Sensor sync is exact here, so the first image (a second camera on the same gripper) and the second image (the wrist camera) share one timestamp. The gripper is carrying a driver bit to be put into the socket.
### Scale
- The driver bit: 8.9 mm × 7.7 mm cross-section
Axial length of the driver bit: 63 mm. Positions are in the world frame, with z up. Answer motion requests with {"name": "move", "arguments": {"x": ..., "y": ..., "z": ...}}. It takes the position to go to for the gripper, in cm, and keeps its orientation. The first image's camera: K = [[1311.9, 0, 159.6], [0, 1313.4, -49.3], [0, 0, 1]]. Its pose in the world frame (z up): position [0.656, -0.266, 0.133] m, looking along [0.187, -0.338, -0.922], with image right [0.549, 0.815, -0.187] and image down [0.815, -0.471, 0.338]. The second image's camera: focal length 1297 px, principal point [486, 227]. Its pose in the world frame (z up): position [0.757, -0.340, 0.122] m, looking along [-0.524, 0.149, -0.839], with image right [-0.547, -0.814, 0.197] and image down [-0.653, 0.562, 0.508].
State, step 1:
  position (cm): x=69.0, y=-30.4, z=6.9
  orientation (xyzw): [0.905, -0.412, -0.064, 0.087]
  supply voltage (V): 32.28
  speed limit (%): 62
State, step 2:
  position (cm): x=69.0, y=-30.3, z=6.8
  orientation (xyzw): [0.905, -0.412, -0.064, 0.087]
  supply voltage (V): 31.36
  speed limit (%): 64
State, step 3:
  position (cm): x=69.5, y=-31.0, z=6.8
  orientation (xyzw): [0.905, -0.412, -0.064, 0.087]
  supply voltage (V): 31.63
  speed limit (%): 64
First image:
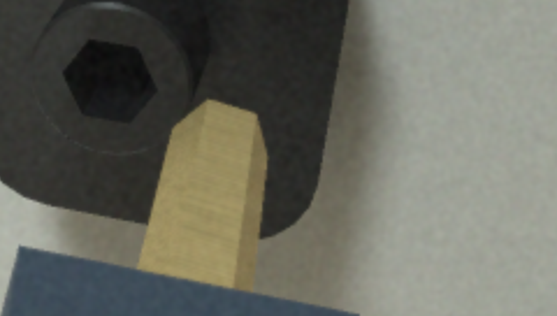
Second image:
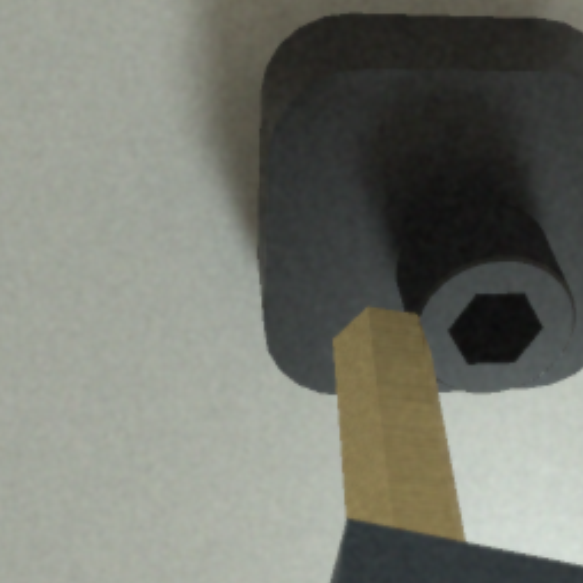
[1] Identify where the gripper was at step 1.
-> x=69.0, y=-30.4, z=6.9
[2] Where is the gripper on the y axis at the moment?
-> -31.0 cm
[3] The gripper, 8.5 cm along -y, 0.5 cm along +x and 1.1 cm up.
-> {"name": "move", "arguments": {"x": 70.0, "y": -39.5, "z": 7.9}}
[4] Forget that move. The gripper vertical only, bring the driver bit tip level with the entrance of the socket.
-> {"name": "move", "arguments": {"x": 69.5, "y": -31.0, "z": 6.4}}
